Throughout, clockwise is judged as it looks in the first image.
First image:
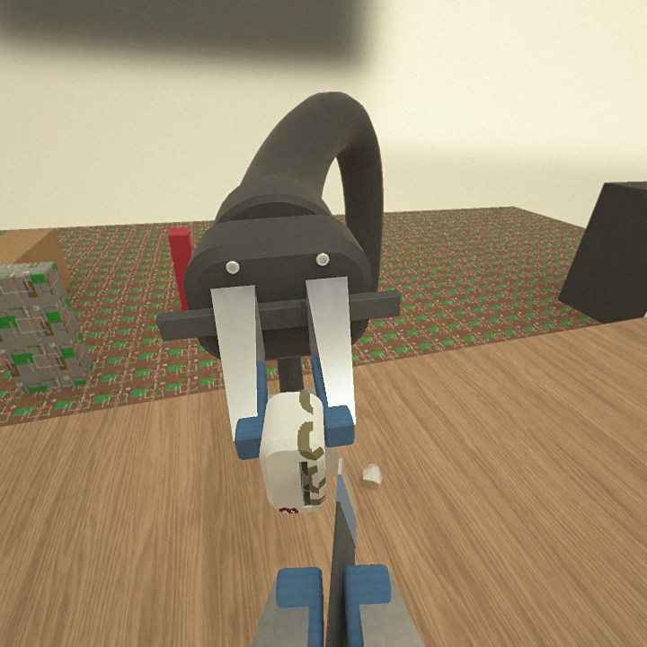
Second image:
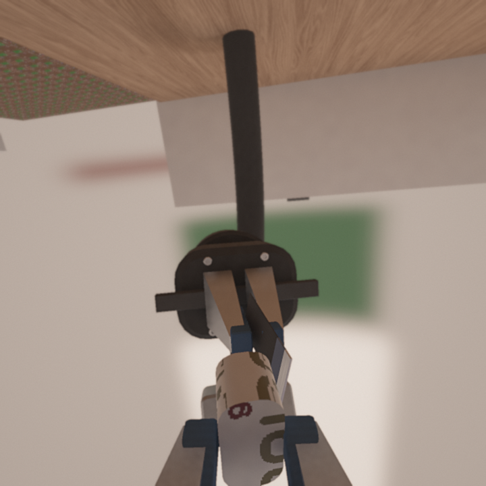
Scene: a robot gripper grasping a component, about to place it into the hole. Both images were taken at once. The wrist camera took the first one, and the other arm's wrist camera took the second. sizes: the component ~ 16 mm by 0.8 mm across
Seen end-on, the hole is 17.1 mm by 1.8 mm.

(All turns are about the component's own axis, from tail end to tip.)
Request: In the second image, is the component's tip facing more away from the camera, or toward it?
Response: toward

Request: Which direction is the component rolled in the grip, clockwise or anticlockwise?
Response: anticlockwise
